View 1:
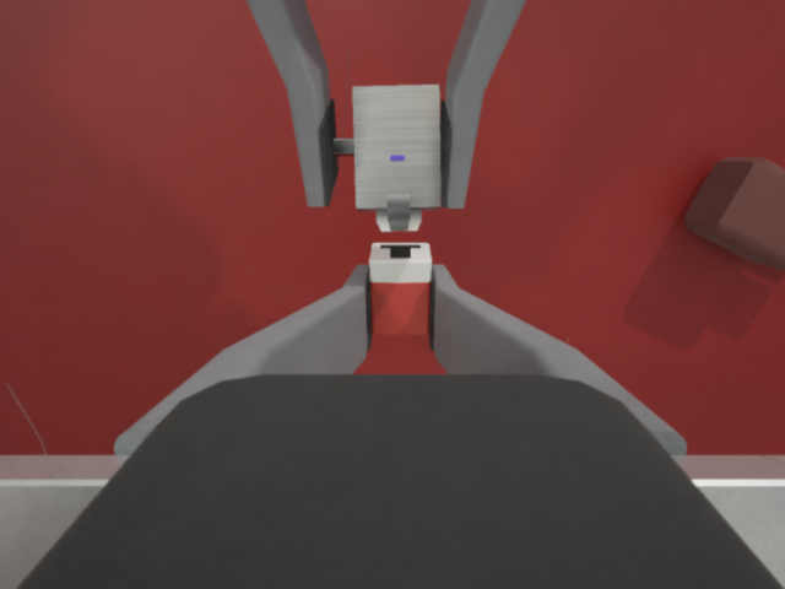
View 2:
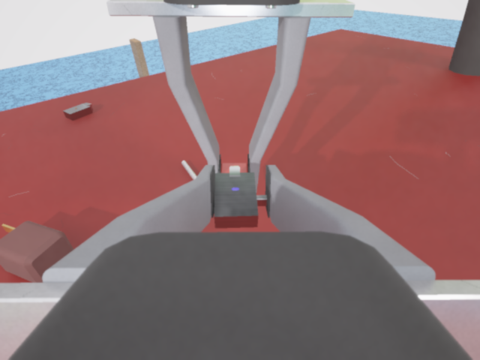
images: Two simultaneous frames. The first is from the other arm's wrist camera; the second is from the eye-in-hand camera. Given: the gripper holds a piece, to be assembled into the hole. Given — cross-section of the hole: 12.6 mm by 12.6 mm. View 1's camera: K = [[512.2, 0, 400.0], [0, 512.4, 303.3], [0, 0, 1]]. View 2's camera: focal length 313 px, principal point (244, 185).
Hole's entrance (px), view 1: (400, 251)
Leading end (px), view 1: (399, 230)
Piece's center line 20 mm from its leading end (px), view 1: (397, 151)
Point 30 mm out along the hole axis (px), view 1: (400, 149)
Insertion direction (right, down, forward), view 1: [0.00, 0.91, 0.41]
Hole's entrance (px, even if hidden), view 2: (234, 192)
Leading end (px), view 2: (234, 171)
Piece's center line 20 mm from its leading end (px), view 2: (235, 199)
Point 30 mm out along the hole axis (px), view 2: (234, 219)
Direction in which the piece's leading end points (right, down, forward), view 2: [-0.05, -0.74, 0.68]
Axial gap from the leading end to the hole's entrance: 12 mm
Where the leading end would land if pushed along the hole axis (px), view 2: (234, 162)
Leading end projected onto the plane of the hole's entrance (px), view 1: (399, 275)
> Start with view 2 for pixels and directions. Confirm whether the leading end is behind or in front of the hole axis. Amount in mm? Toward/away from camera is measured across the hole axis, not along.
In front, 20 mm
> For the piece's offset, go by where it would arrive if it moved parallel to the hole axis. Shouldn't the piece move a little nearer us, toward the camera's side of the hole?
No
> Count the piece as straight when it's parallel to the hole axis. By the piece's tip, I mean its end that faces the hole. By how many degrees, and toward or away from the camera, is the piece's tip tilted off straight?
19 degrees, toward the camera.
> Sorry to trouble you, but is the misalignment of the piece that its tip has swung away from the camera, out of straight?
No
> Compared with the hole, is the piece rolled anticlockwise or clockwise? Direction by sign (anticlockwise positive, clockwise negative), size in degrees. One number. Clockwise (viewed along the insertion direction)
0
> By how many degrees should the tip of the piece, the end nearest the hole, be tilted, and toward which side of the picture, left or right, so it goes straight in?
2° to the right
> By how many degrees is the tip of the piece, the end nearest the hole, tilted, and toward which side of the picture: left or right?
2° to the left
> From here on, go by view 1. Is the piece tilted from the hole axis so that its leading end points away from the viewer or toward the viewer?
Toward
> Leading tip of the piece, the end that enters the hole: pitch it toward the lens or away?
Away
